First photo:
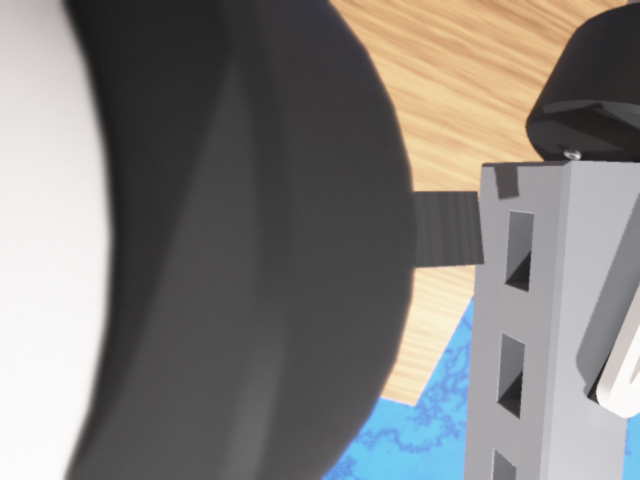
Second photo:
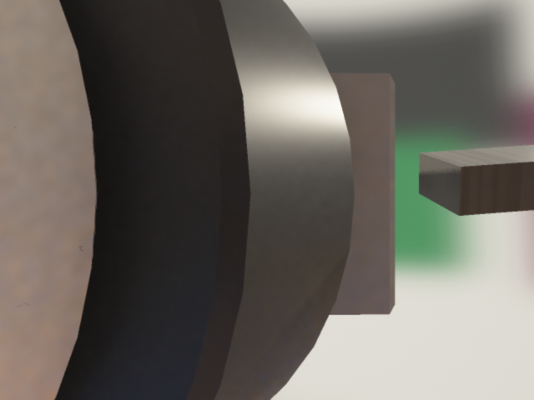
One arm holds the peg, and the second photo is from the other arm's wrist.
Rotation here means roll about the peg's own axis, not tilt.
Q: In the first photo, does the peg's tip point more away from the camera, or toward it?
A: Away
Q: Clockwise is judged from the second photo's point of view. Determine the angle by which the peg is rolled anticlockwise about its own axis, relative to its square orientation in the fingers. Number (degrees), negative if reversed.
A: -6
